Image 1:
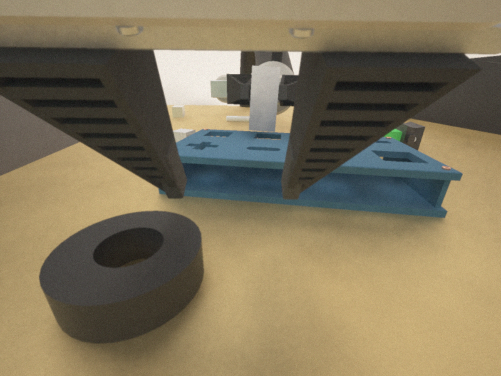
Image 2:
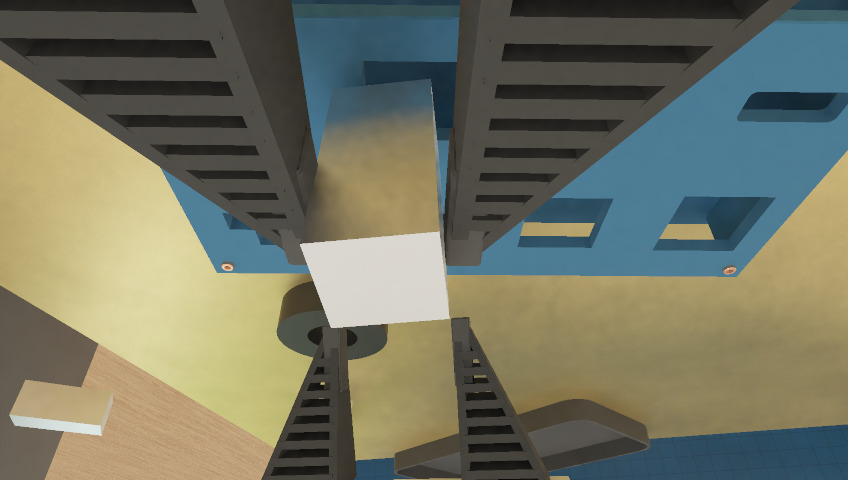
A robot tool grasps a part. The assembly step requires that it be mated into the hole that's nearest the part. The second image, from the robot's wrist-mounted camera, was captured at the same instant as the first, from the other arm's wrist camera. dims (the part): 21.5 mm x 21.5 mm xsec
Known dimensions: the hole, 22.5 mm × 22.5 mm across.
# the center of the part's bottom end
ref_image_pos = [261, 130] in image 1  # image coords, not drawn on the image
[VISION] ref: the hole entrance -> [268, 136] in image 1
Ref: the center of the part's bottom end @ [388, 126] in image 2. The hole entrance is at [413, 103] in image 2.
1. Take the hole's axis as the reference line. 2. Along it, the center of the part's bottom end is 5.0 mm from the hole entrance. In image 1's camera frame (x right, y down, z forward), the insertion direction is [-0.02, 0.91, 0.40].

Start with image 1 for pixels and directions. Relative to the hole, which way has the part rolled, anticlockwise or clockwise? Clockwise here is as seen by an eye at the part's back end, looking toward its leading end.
Anticlockwise
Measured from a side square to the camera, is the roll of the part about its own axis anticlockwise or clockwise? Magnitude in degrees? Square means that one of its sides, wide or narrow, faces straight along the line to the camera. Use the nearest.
Anticlockwise, 1.4°
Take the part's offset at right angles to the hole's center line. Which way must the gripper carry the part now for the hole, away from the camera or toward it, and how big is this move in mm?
Away from the camera, 2.1 mm.
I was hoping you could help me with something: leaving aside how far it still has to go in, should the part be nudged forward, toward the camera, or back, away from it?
back
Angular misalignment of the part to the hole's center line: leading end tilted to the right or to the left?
Left
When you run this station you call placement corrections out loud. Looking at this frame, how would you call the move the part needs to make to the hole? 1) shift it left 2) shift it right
2
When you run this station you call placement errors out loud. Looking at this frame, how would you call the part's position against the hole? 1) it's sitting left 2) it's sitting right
1
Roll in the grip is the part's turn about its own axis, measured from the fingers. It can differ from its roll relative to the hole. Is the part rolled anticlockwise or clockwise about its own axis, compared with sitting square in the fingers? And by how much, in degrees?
Anticlockwise, 6.7°
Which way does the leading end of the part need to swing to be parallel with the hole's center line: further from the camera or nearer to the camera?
Further
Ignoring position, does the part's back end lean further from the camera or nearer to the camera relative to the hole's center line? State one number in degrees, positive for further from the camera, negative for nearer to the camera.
9.0
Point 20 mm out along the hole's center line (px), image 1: [269, 112]
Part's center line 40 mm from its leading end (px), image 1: [265, 80]
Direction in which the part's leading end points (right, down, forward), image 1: [-0.06, 0.96, 0.26]
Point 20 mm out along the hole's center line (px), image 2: [412, 165]
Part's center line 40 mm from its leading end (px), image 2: [382, 250]
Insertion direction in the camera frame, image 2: [0.00, -0.80, 0.60]
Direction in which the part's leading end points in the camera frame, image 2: [-0.02, -0.70, 0.72]
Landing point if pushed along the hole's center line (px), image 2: [389, 112]
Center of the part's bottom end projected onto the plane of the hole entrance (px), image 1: [261, 136]
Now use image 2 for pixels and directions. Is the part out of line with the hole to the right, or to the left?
left
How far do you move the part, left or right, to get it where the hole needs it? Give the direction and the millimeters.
5.5 mm right
